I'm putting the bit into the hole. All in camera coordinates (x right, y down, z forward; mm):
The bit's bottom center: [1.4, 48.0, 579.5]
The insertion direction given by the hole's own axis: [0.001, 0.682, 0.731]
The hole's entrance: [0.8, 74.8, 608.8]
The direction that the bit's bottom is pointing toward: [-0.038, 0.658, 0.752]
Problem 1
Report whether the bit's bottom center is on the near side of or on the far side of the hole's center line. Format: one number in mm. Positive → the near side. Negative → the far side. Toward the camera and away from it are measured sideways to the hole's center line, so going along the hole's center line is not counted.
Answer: 0.4
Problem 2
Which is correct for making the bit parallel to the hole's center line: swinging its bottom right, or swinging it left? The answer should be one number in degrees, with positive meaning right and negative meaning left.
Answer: 2
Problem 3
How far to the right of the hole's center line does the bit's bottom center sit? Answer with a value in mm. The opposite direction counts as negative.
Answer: 0.6
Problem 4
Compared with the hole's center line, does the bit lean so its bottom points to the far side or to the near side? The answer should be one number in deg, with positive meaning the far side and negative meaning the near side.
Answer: 2
